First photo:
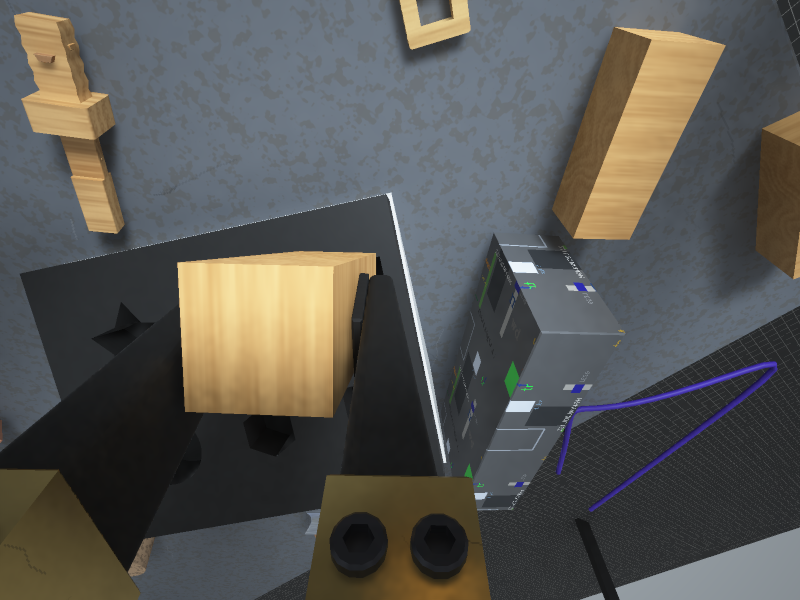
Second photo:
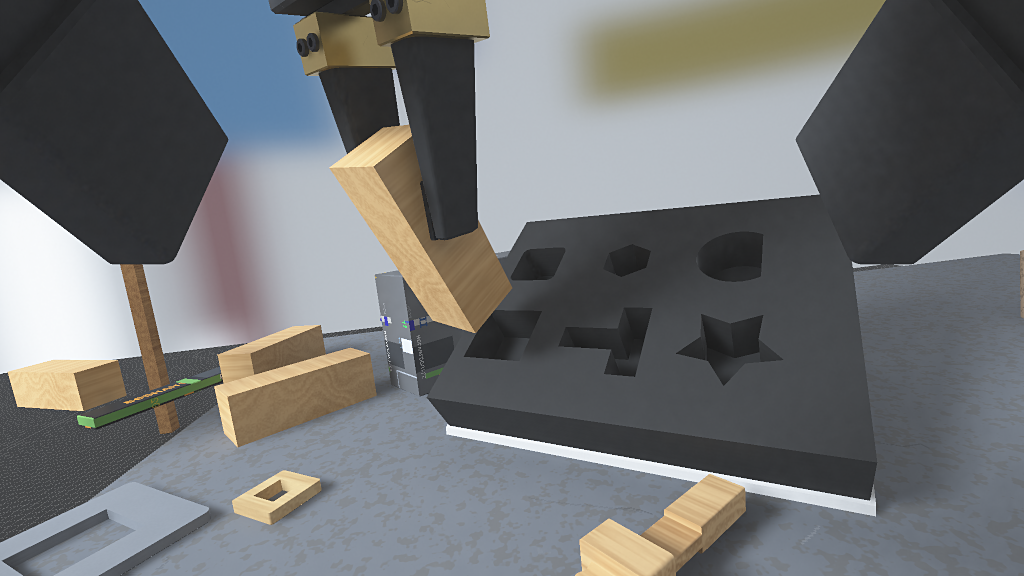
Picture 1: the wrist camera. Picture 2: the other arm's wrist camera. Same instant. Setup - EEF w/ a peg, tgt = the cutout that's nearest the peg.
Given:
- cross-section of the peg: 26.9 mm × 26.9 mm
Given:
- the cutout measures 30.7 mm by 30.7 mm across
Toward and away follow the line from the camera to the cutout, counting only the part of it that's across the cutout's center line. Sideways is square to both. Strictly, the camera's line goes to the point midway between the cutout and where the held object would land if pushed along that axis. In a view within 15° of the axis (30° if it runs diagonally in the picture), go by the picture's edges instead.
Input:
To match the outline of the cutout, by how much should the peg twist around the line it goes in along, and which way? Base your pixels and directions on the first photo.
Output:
Anticlockwise, 13°.

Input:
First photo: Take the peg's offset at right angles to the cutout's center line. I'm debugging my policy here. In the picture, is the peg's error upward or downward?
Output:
Upward

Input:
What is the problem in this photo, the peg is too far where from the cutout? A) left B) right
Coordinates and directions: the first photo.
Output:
A

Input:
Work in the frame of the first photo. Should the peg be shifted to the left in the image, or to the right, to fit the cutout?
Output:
It should be shifted to the right.
